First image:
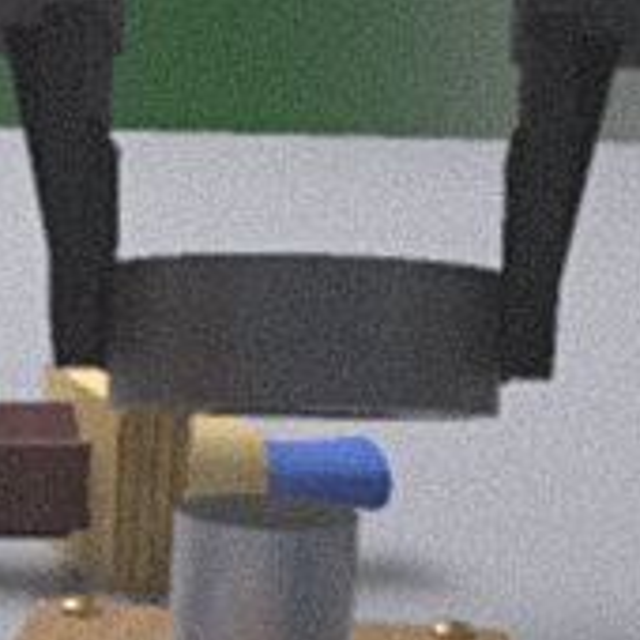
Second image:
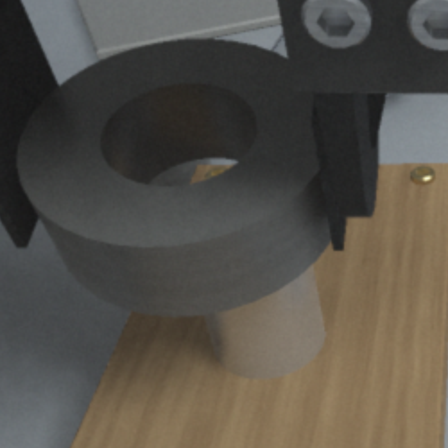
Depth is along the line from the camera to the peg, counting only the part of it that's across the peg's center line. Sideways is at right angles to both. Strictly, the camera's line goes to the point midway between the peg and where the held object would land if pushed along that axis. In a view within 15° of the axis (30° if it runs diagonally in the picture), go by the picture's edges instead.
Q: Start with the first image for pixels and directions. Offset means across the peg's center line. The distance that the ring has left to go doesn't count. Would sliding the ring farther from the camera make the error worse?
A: Yes
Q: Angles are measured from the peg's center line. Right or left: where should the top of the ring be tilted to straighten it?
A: right
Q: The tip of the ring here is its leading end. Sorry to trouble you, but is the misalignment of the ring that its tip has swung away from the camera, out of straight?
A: No
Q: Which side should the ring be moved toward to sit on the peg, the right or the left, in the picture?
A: left
